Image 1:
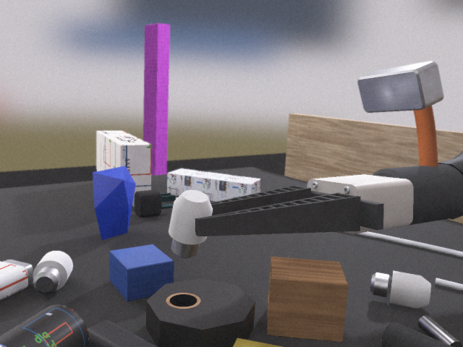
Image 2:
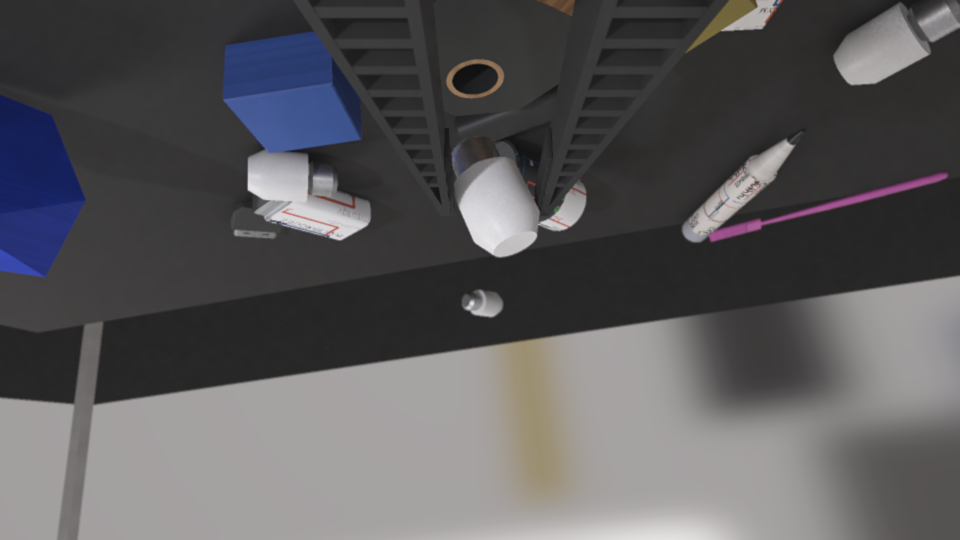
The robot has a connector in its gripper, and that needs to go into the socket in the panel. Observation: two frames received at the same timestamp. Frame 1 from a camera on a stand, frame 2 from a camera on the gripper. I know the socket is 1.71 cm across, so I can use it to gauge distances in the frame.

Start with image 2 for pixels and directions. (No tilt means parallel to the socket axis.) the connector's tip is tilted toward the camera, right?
no
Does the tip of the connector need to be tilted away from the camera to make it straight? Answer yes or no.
no
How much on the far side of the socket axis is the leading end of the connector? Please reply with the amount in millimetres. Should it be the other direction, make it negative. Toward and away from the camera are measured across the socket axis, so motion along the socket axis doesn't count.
-1.8
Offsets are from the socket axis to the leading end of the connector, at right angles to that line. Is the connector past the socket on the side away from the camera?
No
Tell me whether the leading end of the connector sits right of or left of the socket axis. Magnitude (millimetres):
left, 5.2 mm
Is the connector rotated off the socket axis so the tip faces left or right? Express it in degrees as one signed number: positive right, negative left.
-15
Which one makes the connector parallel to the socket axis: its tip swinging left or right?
right
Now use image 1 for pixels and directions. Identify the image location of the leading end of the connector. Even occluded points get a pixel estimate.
(183, 252)
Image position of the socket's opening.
(183, 300)
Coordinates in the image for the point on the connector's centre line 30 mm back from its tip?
(192, 210)
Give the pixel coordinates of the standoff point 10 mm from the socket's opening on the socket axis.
(183, 285)
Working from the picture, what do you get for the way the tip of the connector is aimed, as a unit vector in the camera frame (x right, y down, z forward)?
[-0.21, 0.90, 0.39]
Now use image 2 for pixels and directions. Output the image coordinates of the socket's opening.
(475, 79)
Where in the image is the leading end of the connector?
(469, 147)
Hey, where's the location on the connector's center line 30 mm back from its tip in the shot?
(503, 218)
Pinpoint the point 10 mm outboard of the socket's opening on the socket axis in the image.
(478, 102)
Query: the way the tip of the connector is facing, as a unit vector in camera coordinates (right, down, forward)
[-0.37, -0.86, 0.35]
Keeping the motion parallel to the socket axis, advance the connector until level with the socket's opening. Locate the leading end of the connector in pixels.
(460, 78)
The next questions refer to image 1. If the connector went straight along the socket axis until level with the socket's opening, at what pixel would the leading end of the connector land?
(182, 296)
